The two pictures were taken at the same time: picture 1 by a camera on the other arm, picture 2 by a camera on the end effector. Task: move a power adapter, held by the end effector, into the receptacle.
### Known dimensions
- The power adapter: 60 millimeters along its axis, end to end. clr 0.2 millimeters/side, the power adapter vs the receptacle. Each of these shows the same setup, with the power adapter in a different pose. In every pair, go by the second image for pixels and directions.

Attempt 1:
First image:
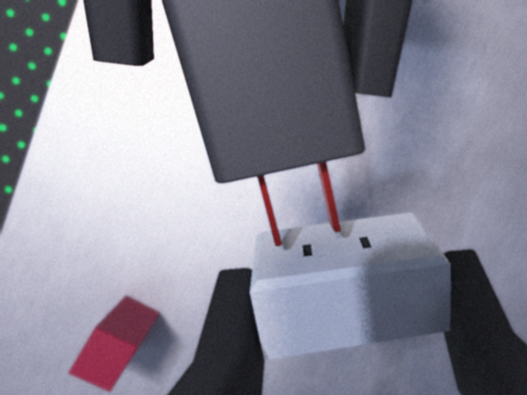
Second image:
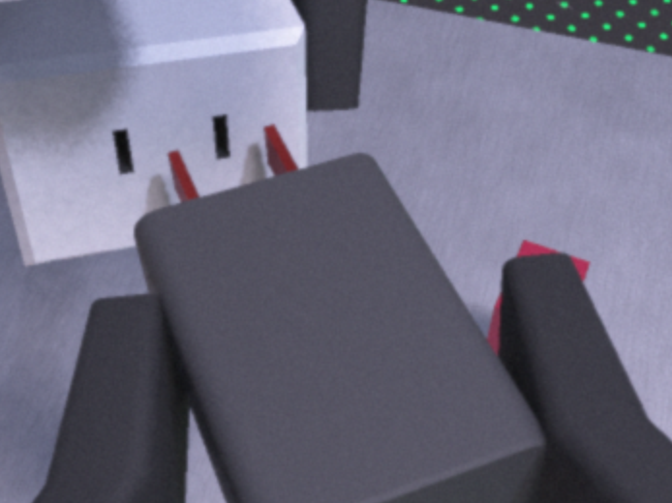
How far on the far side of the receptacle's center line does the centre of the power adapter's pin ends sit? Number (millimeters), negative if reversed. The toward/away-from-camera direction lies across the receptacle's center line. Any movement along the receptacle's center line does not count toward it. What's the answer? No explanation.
1.9
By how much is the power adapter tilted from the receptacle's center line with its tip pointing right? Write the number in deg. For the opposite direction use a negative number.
-4
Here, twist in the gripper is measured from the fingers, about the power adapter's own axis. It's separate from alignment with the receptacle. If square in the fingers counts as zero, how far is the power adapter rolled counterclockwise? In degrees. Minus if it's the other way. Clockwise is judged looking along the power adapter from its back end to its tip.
-2
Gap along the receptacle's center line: 3.0 mm

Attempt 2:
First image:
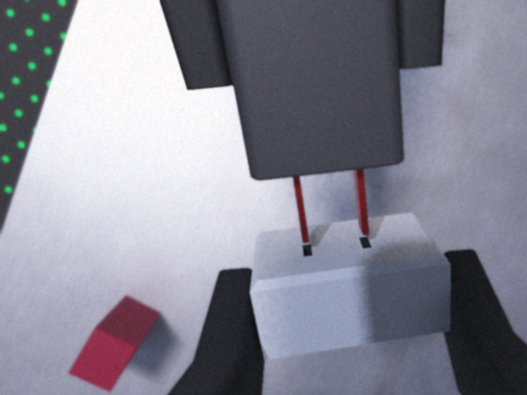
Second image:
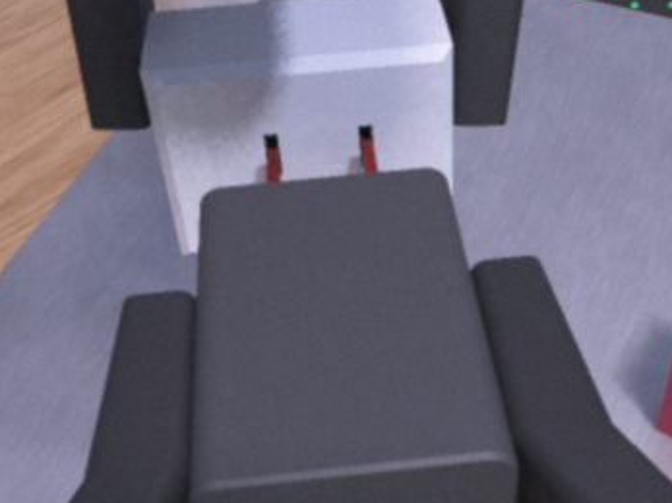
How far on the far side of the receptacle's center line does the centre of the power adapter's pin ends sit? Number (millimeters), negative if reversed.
0.0
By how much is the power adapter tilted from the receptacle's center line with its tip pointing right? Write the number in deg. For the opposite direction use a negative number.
0
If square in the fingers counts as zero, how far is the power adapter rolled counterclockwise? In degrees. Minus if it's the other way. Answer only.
0
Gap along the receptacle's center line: 2.7 mm
